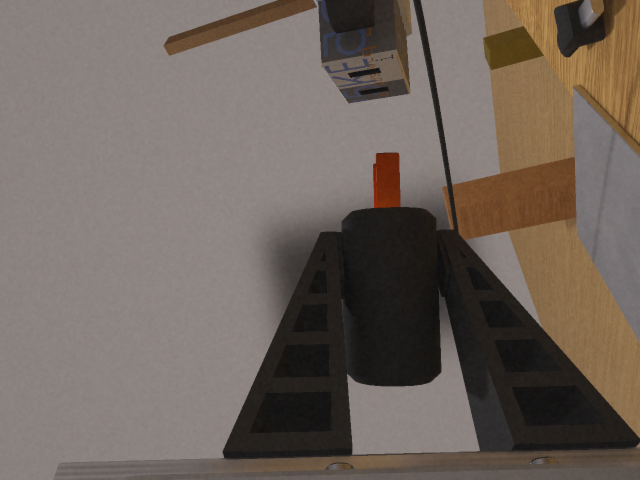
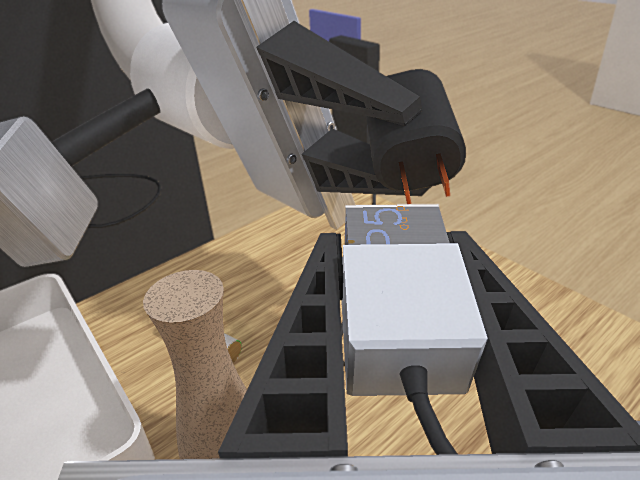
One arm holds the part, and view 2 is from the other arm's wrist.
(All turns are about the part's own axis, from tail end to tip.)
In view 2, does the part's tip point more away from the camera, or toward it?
Toward
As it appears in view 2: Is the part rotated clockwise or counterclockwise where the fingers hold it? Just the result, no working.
Clockwise
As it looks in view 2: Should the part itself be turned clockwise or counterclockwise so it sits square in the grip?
Counterclockwise
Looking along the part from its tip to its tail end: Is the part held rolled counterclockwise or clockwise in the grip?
Clockwise
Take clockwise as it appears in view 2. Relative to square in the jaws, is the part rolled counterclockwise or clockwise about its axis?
Clockwise
